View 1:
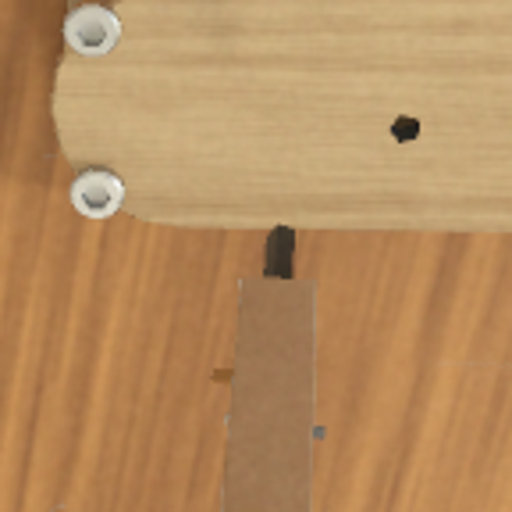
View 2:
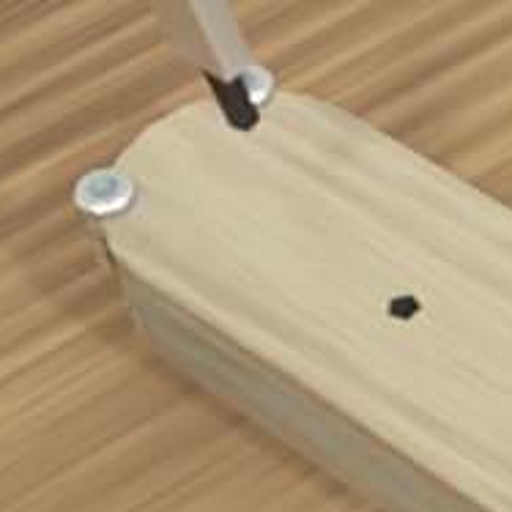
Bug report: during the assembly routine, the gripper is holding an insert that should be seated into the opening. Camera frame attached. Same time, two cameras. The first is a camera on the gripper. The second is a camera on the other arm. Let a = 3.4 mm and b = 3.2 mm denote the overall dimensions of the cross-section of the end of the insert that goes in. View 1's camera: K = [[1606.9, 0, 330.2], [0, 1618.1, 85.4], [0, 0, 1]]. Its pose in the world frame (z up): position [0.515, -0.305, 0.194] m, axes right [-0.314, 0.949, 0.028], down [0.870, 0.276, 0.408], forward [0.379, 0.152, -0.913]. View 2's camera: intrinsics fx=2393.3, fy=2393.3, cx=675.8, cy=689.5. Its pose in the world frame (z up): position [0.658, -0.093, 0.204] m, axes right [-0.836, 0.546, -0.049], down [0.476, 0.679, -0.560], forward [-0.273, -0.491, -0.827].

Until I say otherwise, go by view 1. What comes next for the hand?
Tilt the insert's tail end 3° right and 9° towards the camera, pivoting on its tip. Shift the insert 15.5 mm right and 1.8 mm towards the camera. Then slide it straight in.
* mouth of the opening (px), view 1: x=405, y=129
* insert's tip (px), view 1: x=282, y=233
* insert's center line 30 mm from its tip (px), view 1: x=271, y=426
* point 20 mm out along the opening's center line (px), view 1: x=417, y=206
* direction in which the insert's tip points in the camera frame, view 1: [0.01, -0.55, 0.84]
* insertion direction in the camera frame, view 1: [-0.03, -0.41, 0.91]
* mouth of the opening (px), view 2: x=403, y=307
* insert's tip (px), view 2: x=247, y=123
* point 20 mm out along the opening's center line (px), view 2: x=375, y=170
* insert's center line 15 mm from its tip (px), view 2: x=196, y=19
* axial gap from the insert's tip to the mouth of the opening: 20.4 mm
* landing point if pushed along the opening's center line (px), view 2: x=283, y=262
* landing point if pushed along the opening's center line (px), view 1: x=282, y=152
